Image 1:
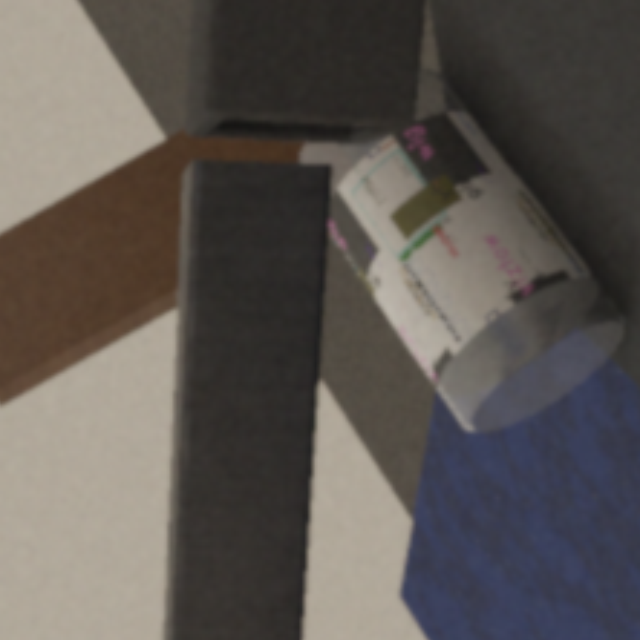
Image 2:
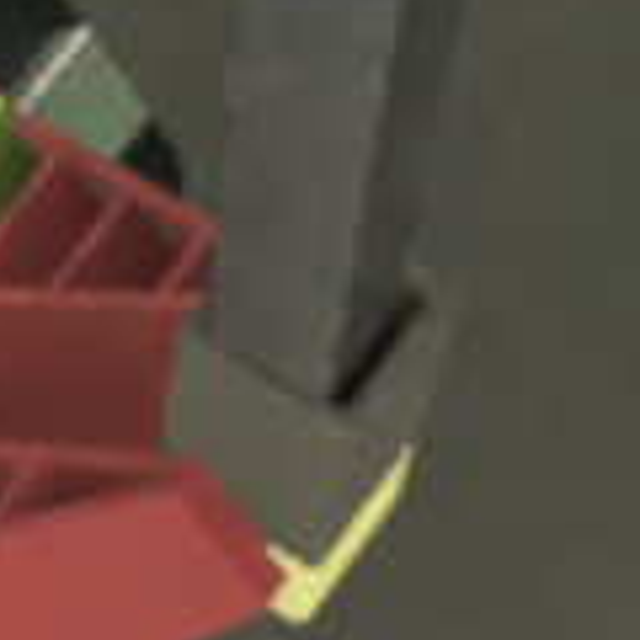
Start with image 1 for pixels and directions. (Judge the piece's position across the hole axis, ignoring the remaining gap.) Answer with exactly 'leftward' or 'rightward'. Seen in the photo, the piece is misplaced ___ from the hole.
leftward
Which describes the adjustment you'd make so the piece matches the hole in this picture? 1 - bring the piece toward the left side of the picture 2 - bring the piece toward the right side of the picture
2
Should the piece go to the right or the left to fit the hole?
It should go to the right.
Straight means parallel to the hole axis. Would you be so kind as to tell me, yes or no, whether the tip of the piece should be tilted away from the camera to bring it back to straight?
No
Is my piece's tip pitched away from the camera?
Yes.
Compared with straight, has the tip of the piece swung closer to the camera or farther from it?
farther
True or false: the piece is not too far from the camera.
True
